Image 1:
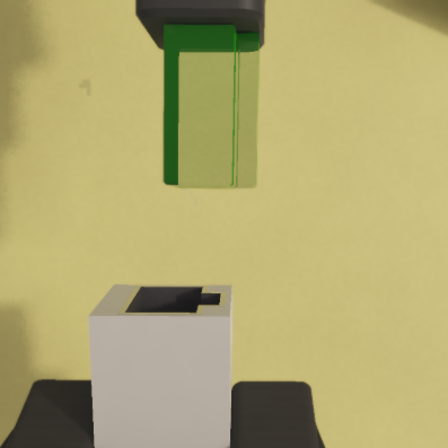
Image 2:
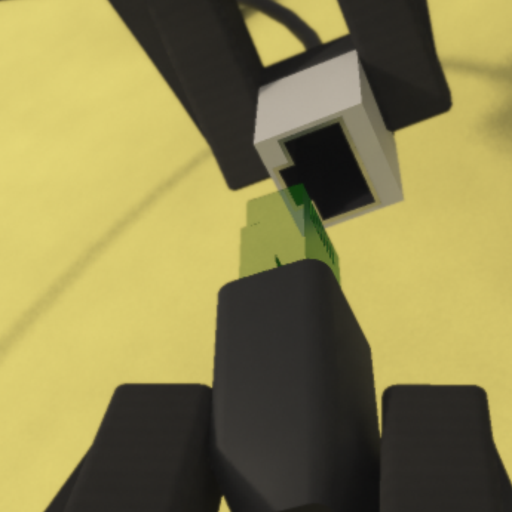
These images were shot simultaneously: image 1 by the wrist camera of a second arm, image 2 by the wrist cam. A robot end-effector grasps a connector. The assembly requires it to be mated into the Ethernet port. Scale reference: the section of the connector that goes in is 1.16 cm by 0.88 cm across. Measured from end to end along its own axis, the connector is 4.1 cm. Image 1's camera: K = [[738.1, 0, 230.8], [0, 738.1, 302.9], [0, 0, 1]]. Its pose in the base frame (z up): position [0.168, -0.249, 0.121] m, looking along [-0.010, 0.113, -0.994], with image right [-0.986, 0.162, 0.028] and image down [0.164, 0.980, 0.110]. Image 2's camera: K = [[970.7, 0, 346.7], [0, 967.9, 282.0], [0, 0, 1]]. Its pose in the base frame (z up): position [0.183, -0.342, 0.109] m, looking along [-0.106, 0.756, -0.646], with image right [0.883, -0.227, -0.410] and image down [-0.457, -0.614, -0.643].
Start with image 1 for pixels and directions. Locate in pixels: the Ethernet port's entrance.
[166, 299]

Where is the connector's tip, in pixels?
[202, 187]

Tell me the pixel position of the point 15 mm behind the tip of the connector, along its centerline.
[204, 36]

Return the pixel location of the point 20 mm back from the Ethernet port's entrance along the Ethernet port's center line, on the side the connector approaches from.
[162, 109]

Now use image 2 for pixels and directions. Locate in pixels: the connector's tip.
[294, 228]

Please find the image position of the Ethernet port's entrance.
[330, 172]

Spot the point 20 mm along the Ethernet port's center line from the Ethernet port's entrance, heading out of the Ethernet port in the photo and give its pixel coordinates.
[333, 265]

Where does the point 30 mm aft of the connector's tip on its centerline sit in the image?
[299, 436]

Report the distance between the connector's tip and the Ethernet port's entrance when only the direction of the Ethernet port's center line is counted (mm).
12 mm

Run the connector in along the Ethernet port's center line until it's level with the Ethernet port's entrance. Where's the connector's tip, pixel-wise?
[295, 174]

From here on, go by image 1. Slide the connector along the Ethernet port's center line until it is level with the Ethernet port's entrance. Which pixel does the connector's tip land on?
[203, 302]

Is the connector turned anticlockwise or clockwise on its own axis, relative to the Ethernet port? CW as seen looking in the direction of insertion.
Clockwise

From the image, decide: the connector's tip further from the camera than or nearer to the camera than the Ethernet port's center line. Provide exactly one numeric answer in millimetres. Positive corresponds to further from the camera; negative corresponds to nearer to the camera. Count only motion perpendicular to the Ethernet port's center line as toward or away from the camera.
-2

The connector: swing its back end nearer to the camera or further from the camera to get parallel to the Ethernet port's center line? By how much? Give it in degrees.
Nearer, 6°
